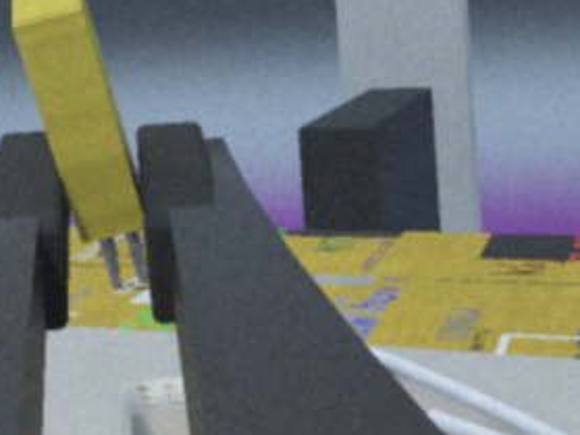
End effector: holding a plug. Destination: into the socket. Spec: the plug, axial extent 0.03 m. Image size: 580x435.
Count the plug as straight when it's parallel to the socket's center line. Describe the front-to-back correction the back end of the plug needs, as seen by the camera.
Leaning away from the camera

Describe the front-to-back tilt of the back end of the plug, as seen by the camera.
Leaning toward the camera

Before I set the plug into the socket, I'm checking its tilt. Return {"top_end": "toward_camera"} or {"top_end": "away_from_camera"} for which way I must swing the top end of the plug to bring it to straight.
{"top_end": "away_from_camera"}

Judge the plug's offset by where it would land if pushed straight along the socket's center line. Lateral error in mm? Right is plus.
-2.3 mm

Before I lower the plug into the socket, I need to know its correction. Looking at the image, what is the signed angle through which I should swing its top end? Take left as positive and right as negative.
-11°

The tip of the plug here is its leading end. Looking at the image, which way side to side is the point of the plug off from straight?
Right

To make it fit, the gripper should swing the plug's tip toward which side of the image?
Left

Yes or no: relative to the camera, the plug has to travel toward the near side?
Yes

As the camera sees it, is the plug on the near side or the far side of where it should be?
the far side

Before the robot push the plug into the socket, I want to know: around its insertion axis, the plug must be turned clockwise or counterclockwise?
Counterclockwise

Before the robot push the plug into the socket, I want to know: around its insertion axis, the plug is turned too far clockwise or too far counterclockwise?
Too far clockwise

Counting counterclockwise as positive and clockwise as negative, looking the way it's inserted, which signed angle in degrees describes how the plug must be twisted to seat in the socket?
6°
